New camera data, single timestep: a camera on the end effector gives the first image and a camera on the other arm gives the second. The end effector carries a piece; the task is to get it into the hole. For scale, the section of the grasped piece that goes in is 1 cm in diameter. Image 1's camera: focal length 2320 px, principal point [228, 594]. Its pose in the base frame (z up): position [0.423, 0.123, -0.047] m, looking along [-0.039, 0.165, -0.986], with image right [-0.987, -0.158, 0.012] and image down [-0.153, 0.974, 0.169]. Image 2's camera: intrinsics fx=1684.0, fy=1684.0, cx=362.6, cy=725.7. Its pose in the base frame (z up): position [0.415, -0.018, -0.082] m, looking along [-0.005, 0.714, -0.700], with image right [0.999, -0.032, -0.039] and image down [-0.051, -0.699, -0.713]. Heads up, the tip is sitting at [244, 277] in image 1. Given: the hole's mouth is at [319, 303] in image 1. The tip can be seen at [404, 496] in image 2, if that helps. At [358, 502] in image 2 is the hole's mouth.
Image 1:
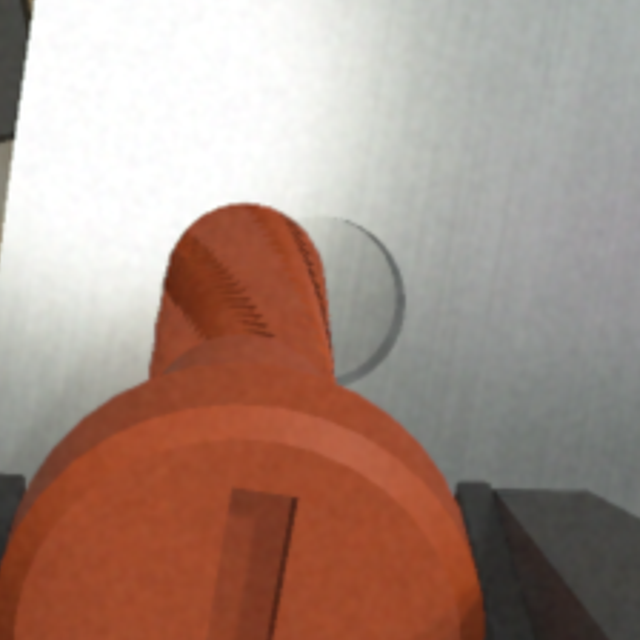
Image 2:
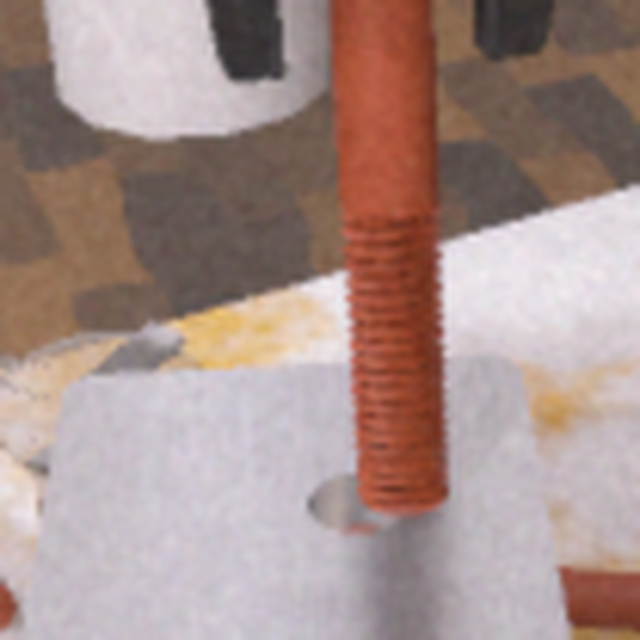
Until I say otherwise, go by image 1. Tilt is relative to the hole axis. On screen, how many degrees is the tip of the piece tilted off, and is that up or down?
12°, up
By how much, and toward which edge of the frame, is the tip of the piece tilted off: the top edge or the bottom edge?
12° toward the top edge
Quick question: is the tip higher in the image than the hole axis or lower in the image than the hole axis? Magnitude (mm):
higher, 2 mm
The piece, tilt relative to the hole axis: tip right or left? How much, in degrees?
right, 1°
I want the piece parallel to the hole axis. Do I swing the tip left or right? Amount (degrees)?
left, 1°
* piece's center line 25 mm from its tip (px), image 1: [241, 394]
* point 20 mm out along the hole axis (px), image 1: [338, 320]
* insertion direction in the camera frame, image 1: [-0.01, -0.17, 0.99]
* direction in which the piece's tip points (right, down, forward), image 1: [0.01, -0.37, 0.93]
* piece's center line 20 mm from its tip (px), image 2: [395, 314]
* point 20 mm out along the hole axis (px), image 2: [350, 340]
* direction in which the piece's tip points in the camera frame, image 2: [0.06, 0.84, 0.54]
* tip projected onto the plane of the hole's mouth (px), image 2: [404, 504]
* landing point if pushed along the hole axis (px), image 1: [243, 277]
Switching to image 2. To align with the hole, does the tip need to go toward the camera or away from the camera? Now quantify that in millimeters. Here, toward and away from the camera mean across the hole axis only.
away, 1 mm
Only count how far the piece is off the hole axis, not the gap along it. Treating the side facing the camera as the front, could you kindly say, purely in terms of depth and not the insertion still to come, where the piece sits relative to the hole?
In front of it
